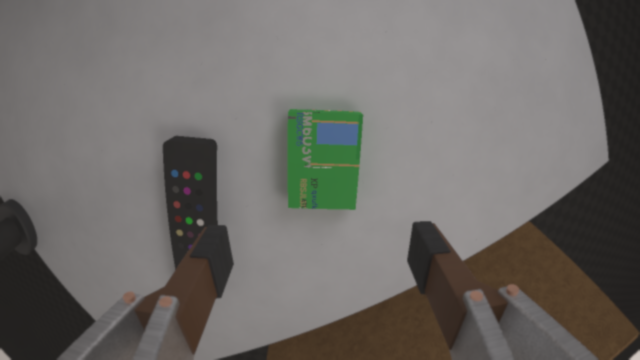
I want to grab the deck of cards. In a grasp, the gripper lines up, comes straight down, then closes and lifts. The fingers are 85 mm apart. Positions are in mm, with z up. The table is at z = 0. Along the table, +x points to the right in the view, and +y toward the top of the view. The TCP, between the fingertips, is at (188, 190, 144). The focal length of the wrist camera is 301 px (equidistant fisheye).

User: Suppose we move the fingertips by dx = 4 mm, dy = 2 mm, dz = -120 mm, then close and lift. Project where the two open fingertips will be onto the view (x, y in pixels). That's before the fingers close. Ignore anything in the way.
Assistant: (271, 162) and (373, 160)

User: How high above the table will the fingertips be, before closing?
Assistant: 24 mm

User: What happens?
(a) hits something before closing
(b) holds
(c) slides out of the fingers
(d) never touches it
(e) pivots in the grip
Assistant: d

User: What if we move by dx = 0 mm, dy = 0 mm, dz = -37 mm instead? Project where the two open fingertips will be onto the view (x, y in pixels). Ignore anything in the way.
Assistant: (246, 210) and (392, 207)

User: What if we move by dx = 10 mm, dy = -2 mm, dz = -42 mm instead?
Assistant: (263, 209) and (405, 206)

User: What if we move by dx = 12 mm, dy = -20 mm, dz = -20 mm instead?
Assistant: (264, 256) and (414, 252)

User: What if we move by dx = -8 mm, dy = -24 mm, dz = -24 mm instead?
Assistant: (233, 256) and (378, 254)
